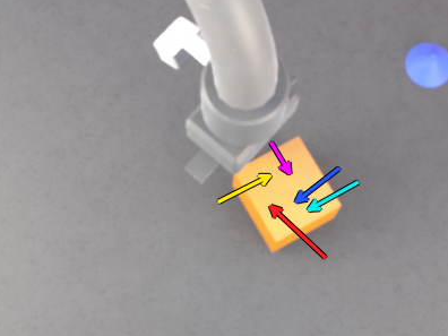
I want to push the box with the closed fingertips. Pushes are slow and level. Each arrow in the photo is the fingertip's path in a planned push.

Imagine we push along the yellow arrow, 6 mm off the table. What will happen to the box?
It slides, and turns clockwise by about 45° (seen from above).
